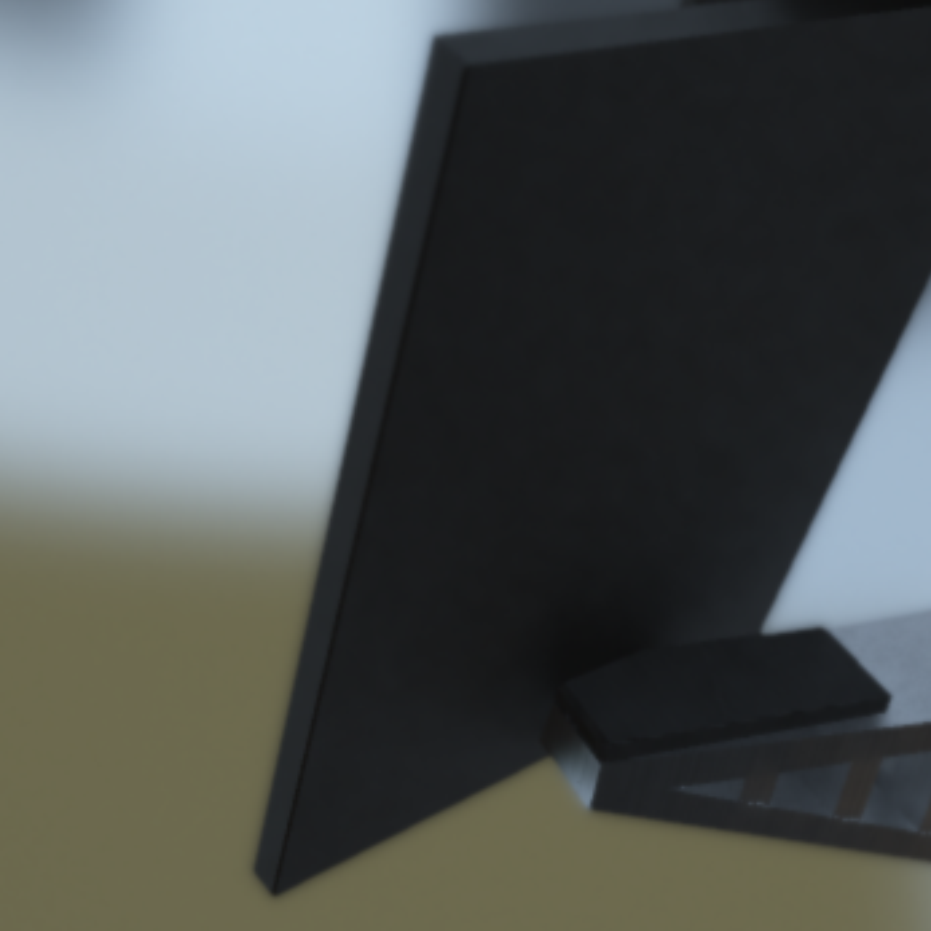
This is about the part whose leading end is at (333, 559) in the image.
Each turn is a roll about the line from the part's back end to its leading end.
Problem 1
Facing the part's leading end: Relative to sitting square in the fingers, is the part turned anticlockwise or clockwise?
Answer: clockwise
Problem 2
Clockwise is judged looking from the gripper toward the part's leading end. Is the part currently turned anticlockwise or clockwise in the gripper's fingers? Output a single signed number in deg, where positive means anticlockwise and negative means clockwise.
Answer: 10
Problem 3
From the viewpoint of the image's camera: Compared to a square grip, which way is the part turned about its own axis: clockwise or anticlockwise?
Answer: clockwise
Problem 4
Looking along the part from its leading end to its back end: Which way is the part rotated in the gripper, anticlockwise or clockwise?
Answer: clockwise
